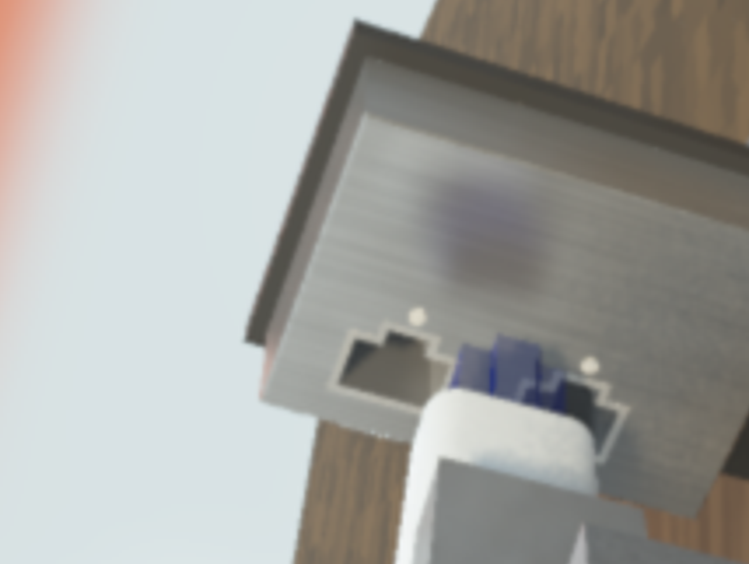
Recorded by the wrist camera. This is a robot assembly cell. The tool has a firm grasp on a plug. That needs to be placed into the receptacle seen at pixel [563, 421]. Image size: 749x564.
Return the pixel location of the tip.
(505, 381)
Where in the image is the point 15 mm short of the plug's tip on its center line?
(502, 449)
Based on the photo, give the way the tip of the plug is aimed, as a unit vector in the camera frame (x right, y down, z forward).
[0.01, -0.35, 0.94]
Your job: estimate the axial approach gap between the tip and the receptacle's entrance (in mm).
12.1 mm
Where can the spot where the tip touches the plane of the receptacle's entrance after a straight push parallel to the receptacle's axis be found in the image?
(499, 324)
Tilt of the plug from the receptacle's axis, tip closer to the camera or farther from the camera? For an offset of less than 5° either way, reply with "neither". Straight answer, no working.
farther
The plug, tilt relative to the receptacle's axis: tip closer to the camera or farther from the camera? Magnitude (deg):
farther, 7°
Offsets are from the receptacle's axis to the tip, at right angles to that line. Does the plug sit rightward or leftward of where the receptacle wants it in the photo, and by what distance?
Leftward, 6.0 mm
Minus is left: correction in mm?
6.0 mm
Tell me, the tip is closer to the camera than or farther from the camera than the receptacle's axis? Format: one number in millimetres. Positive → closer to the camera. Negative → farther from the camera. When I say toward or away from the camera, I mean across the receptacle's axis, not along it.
+14.7
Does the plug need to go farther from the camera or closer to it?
Farther from the camera, by 14.7 mm.
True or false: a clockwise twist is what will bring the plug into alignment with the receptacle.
True
